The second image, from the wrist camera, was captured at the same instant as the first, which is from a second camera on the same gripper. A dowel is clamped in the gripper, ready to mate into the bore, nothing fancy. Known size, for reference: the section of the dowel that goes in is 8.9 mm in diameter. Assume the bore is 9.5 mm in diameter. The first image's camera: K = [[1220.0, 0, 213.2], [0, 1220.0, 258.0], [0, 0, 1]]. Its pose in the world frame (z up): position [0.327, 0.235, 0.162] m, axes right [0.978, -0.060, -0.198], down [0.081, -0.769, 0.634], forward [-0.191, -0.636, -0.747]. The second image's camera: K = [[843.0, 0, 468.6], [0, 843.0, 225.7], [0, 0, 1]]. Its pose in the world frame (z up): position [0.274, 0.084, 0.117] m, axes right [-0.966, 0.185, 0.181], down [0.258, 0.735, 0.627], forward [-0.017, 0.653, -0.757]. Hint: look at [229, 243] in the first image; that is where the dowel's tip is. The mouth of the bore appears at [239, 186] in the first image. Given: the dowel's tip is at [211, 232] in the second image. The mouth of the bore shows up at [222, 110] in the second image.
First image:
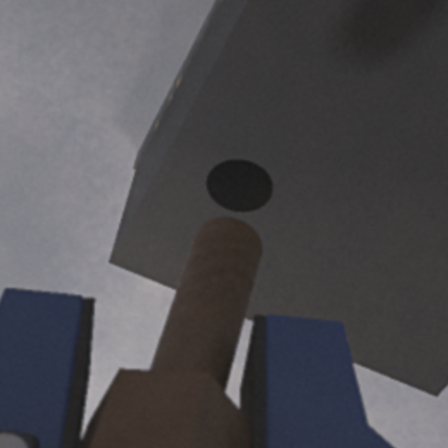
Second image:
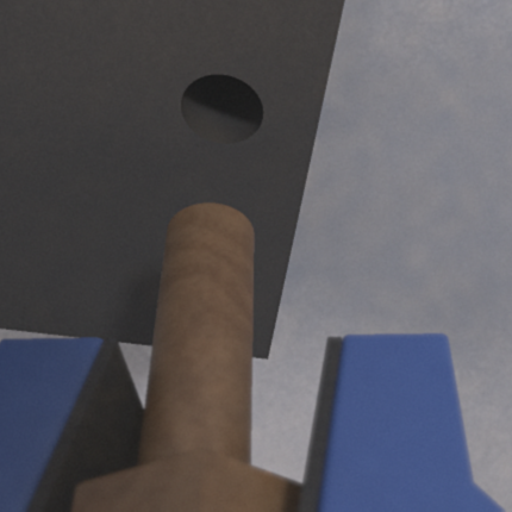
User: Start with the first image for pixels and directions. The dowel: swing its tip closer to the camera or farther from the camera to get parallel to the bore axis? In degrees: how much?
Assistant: 4° closer

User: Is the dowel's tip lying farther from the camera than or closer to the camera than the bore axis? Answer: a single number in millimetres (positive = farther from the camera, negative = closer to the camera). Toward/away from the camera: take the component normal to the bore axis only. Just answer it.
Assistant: -4.7

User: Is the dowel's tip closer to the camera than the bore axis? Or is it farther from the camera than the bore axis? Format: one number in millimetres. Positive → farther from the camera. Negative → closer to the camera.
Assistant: -4.7

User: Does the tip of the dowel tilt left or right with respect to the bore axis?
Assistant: right

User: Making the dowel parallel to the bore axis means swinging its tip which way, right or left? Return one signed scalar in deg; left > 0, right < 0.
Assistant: 4
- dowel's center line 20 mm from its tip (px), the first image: [198, 345]
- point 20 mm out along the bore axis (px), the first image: [221, 282]
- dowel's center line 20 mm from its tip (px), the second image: [200, 382]
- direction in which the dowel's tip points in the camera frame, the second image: [-0.18, -0.66, 0.73]
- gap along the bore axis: 17.5 mm
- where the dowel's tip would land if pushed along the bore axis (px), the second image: [229, 143]
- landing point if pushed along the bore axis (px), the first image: [244, 160]

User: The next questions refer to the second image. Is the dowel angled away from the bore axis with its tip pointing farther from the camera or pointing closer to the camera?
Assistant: closer
